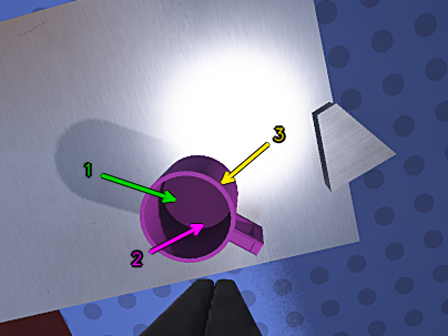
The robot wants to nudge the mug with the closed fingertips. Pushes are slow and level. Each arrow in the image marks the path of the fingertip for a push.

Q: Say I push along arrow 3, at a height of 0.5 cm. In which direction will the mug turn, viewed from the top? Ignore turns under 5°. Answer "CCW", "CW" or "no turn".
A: no turn
